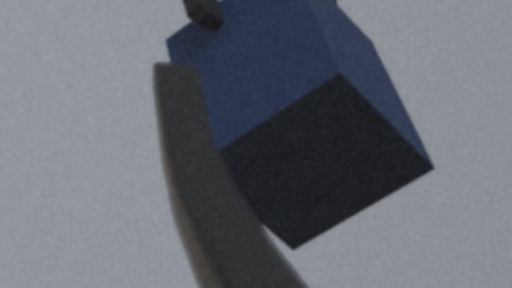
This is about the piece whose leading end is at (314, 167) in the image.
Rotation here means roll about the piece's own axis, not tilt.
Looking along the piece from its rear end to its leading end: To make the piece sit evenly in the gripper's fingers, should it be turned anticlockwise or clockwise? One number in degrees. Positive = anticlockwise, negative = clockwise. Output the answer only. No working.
-15.0
